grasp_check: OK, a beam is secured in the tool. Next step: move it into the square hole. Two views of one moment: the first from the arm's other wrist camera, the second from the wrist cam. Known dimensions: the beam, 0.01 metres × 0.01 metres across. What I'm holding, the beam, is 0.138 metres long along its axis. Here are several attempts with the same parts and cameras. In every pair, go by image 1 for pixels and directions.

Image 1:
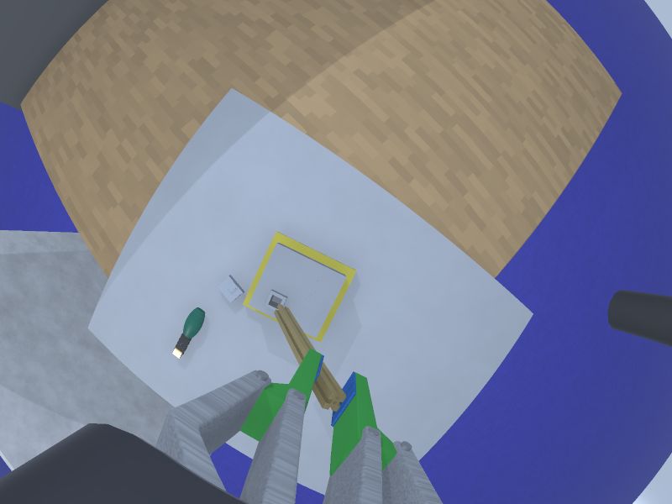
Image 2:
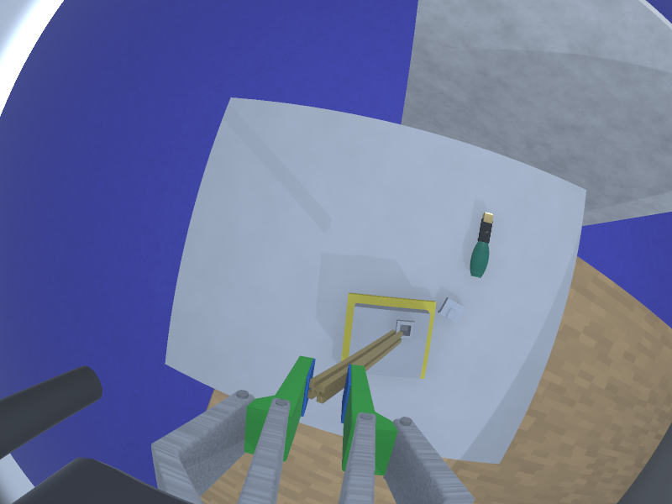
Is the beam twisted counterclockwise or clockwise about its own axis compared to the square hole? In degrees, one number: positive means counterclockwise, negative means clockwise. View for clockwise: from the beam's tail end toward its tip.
-3
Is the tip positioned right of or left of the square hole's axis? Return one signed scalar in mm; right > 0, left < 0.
8.8
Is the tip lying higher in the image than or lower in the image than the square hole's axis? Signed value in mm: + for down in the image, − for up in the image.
3.4

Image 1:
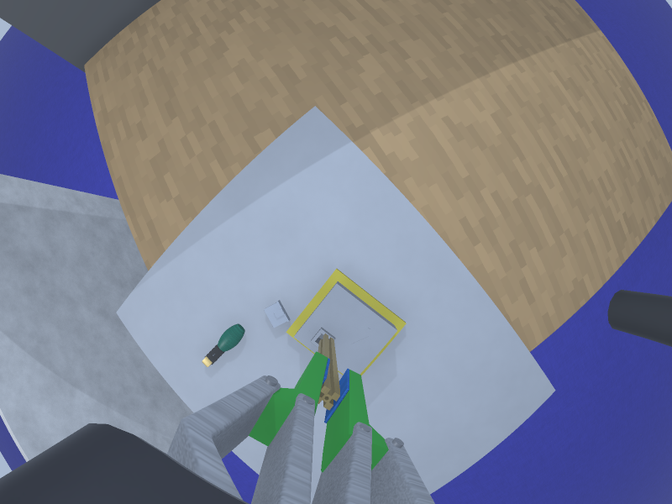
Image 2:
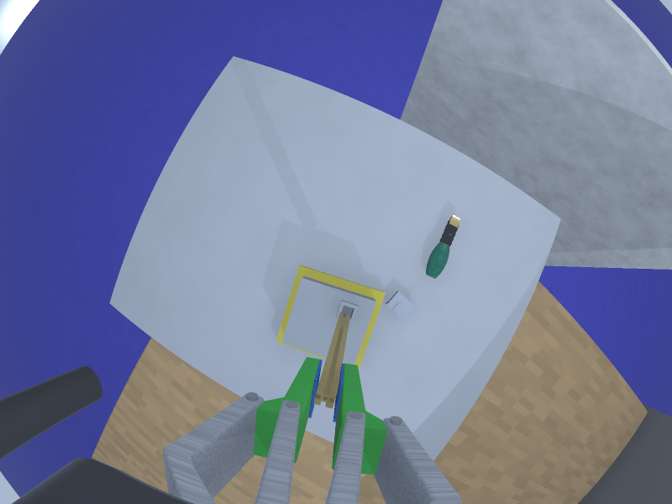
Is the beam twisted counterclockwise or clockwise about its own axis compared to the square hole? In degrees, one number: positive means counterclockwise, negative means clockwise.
3
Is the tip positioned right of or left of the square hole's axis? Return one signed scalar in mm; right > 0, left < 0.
3.4
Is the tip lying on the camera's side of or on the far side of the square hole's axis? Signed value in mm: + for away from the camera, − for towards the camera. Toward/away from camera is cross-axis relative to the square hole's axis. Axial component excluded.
-4.4
